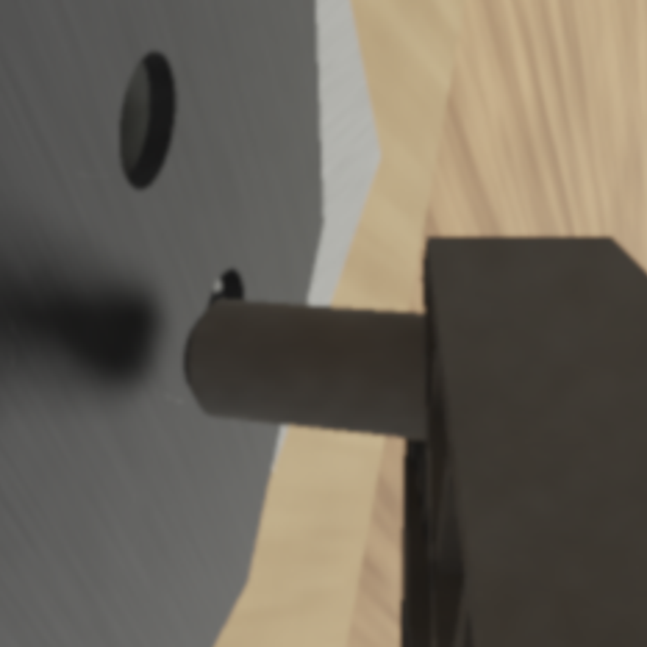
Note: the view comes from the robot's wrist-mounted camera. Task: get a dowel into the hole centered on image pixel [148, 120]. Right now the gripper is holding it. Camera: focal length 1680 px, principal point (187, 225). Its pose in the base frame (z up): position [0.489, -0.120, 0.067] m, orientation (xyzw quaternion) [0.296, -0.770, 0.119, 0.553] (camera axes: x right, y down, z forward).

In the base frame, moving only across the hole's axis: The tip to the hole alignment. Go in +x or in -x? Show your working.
Move down in the image ≈ -18.8 mm, along [-0.54, 0.84, 0.00]
Move away from the camera ≈ -14.8 mm, along [-0.84, -0.54, 0.00]
x: -18.8 × -0.54 + -14.8 × -0.84 = 22.6 mm
Answer: +x
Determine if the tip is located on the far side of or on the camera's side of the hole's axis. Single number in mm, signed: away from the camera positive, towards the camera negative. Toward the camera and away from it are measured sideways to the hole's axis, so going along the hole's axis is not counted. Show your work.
Tip at (204, 356), hole at (148, 120)
Gap along the axis ≈ 2.5 mm
Pushed straight in, it lands at (177, 352)
Its miss has a component of 65.3 px away from the camera
Scale that way ≈ 4.41 px/mm
Offset = 65.3 / 4.41 = 14.8 mm
Answer: +14.8
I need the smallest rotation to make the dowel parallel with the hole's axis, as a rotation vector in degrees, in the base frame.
[1, -13, 0]
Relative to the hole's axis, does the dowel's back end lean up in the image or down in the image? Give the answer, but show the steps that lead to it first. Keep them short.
Tip at (204, 356)
20 mm back along its center line: (412, 375)
If it were straight, that would be at (425, 398)
The difference has a component of 23.1 px up in the image
At about 12.14 px/mm, that's 23.1 / 12.14 = 1.9 mm
Its back end leans asin(1.9 / 20) = 5° that way, so its tip points down in the image
Answer: Up
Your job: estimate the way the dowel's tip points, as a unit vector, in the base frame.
[-0.22, -0.03, -0.98]
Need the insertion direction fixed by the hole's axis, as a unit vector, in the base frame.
[0.00, 0.00, -1.00]
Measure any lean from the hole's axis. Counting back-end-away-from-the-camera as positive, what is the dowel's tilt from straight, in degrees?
-11 degrees
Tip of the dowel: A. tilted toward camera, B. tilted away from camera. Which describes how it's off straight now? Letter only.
B
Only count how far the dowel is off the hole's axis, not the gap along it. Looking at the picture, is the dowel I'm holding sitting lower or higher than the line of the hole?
lower
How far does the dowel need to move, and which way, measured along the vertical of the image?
18.8 mm toward the top
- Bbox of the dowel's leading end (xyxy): [183, 318, 224, 395]
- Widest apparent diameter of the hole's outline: 140 px
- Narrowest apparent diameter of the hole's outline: 55 px
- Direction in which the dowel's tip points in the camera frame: [-0.84, -0.03, 0.53]
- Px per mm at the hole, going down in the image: 12.5
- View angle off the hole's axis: 67°
